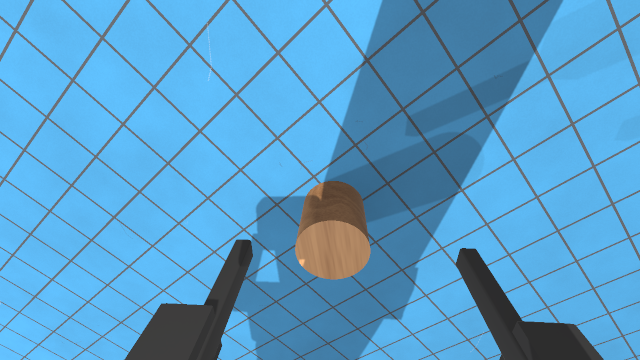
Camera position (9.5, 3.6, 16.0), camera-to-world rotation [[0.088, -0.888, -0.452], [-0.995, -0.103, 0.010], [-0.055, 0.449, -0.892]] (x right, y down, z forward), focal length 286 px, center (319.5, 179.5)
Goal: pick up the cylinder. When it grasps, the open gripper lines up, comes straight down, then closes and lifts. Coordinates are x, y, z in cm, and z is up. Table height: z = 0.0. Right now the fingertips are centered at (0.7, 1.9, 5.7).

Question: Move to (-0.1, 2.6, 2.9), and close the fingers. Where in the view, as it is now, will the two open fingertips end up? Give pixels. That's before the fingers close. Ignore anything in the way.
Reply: (254, 225) and (421, 231)

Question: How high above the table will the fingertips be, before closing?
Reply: 2.9 cm

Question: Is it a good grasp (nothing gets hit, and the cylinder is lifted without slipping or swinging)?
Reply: Yes.

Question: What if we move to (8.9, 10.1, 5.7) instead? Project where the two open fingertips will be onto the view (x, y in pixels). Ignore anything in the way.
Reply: (8, 34) and (282, 35)

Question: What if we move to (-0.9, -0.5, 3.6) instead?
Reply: (304, 250) and (477, 257)

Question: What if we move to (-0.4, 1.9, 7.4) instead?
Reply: (242, 293) and (464, 304)

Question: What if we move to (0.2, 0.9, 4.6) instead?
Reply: (277, 243) and (465, 250)

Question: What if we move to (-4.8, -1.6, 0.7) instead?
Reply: (320, 268) and (456, 274)

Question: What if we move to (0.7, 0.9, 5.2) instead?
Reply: (275, 244) and (475, 252)
